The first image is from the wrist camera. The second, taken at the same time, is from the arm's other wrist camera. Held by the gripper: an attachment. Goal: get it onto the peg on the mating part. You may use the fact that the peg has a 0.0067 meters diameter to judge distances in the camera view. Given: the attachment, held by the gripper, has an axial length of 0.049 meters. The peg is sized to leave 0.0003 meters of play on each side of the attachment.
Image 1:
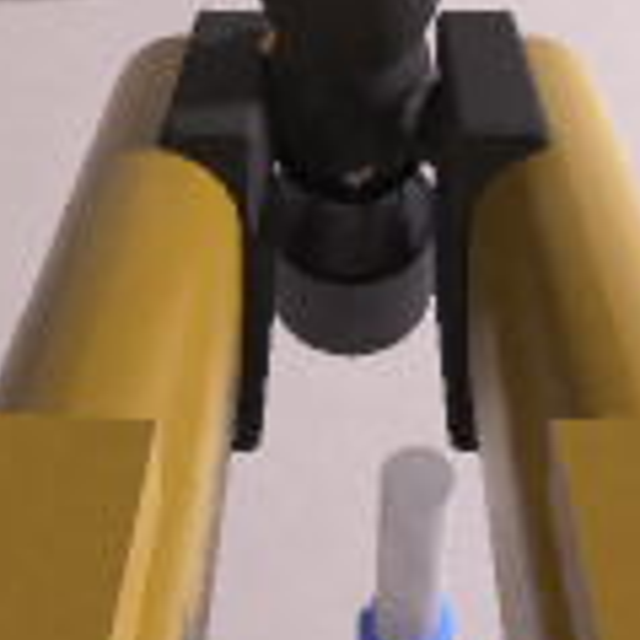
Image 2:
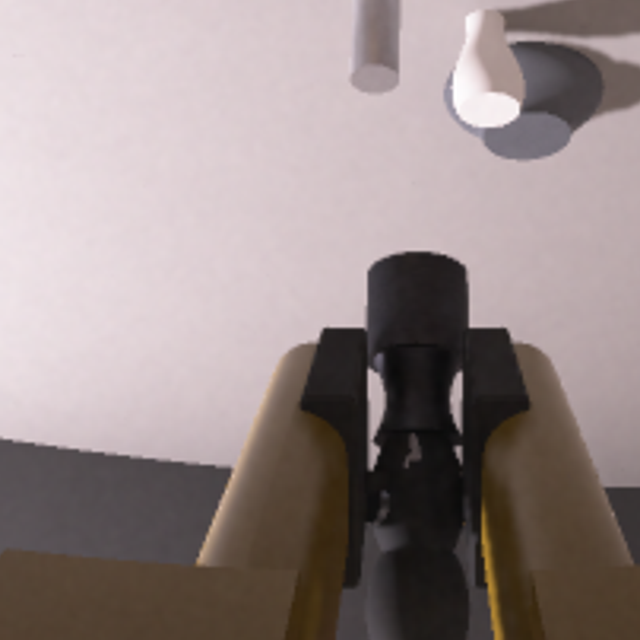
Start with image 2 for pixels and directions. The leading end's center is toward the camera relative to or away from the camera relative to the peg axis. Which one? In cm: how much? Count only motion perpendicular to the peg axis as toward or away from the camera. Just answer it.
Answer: 0.65 cm away
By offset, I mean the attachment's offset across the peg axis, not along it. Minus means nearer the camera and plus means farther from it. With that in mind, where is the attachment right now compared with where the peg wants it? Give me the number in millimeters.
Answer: +6.5 mm
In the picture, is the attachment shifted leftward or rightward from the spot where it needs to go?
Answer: It's shifted rightward.
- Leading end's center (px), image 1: (350, 286)
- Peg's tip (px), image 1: (417, 479)
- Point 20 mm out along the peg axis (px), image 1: (424, 388)
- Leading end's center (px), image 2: (417, 272)
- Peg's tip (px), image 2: (374, 79)
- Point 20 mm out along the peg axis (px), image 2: (371, 210)
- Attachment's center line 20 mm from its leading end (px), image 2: (417, 422)
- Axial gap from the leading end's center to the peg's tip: 2.54 cm
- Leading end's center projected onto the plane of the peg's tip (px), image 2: (417, 107)
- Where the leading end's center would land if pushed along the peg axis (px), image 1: (351, 413)
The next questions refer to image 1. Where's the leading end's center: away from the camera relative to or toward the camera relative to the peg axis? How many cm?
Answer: 0.64 cm away
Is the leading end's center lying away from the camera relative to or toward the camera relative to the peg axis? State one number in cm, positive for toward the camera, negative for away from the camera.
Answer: -0.64
